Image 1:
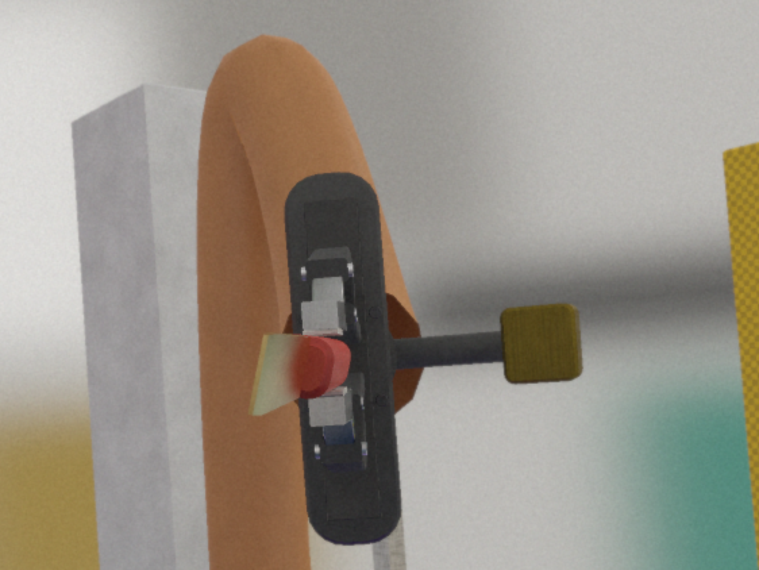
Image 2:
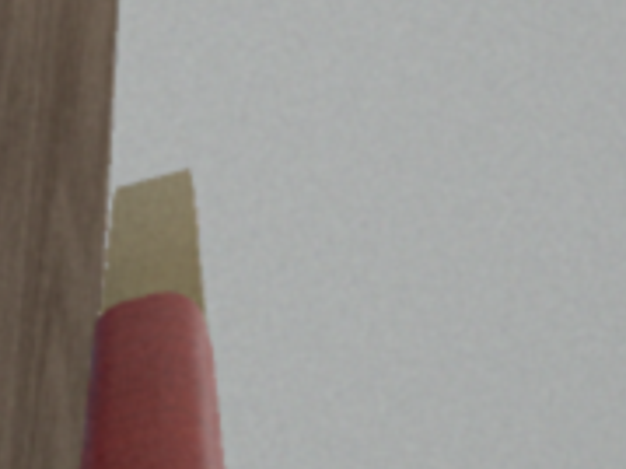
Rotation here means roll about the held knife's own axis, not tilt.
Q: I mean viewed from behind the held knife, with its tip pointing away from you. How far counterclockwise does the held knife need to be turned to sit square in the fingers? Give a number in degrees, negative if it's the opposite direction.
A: -16

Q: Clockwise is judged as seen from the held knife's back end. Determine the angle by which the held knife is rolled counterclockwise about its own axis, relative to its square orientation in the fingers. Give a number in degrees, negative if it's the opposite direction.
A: 16
